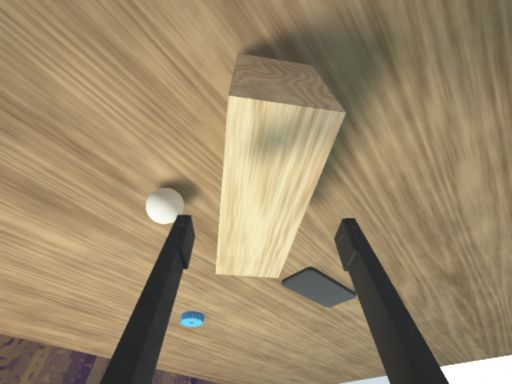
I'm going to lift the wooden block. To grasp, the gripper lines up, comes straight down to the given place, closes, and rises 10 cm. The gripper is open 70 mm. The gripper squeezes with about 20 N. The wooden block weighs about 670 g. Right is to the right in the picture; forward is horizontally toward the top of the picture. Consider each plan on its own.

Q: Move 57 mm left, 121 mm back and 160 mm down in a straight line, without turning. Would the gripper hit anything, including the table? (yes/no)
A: yes

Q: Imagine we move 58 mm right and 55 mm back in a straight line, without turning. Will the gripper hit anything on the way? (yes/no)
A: no

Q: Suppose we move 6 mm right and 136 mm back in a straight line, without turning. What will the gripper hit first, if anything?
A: Nothing
